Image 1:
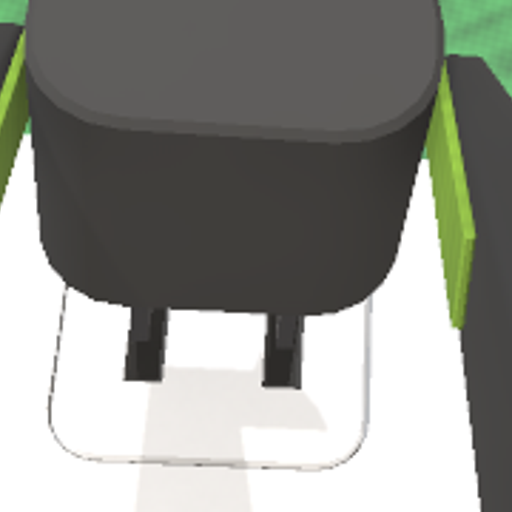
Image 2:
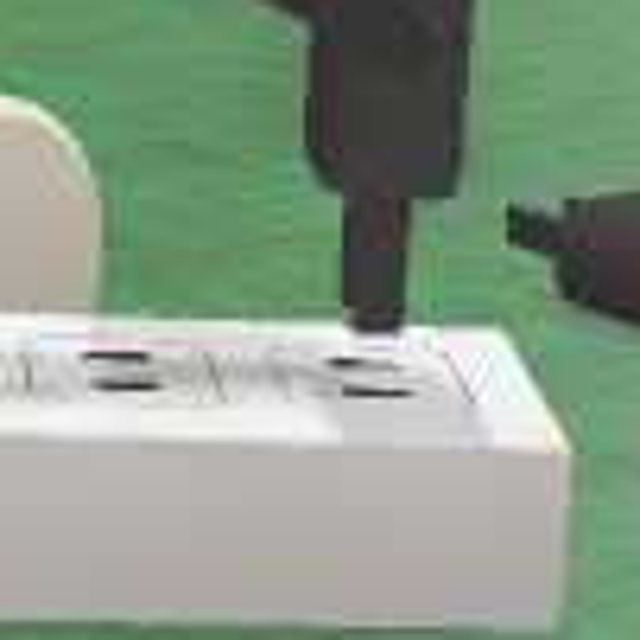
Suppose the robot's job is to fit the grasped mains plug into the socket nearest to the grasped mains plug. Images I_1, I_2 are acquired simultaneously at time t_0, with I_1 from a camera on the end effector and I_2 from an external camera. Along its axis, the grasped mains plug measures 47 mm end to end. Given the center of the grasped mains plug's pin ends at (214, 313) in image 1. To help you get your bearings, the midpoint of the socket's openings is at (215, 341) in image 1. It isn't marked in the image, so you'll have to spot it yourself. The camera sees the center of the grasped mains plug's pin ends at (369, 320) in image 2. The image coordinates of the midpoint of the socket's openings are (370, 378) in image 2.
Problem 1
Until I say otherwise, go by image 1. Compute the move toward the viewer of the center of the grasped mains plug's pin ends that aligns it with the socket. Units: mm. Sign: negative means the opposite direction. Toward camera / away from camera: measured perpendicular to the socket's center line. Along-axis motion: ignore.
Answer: -0.6

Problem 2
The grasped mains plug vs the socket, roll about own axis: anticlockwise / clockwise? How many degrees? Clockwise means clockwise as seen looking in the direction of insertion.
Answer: 0°
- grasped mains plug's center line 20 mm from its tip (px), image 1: (223, 206)
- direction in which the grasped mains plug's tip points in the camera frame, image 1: [-0.13, 0.63, 0.76]
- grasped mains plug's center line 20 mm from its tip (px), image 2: (380, 160)
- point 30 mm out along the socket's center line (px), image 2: (386, 138)
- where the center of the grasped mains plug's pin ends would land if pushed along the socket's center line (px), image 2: (365, 377)
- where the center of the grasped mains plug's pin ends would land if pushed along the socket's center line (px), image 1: (212, 347)

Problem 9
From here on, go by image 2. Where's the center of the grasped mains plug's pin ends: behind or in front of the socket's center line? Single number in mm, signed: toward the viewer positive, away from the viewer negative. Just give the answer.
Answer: -0.2
